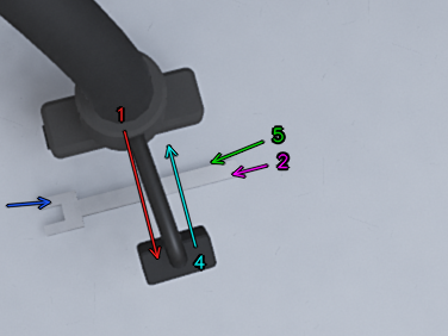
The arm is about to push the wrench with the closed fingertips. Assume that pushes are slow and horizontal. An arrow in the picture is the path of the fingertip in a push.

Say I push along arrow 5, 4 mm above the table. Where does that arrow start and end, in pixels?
From [262, 141] to [212, 162]

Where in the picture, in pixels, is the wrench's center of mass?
[131, 195]

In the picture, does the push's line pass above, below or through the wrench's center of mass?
Through it

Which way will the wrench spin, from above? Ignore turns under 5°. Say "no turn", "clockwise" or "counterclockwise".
no turn
